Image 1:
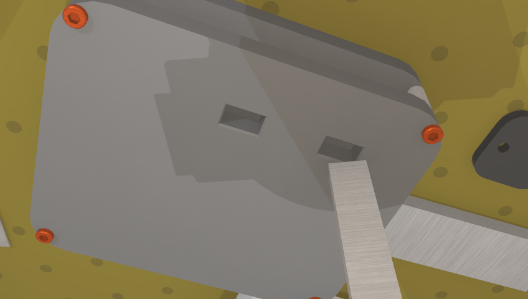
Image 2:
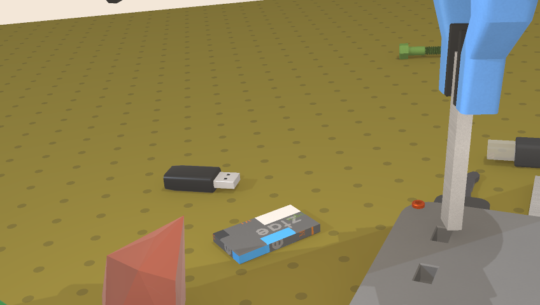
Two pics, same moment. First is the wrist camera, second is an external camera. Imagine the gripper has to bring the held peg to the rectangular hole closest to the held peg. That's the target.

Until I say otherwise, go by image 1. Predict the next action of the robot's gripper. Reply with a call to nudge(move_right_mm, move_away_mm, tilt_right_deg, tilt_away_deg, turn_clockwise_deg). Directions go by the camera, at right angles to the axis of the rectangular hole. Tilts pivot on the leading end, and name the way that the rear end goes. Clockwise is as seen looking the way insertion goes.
nudge(-1.0, -3.7, -2, -3, 26)
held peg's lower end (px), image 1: (347, 169)
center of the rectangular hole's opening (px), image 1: (340, 151)
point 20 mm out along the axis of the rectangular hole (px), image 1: (348, 201)
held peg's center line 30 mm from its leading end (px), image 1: (365, 257)
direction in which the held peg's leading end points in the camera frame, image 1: [-0.02, -0.64, 0.77]
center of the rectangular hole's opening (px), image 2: (442, 234)
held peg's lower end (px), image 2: (450, 224)
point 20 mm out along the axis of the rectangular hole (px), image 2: (444, 189)
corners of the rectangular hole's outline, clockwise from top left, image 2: (437, 226), (453, 228), (447, 242), (431, 239)
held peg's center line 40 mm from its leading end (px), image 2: (459, 128)
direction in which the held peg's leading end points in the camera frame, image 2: [0.02, 0.93, 0.36]
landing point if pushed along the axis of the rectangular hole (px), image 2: (450, 231)
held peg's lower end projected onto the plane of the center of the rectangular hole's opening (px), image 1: (345, 161)
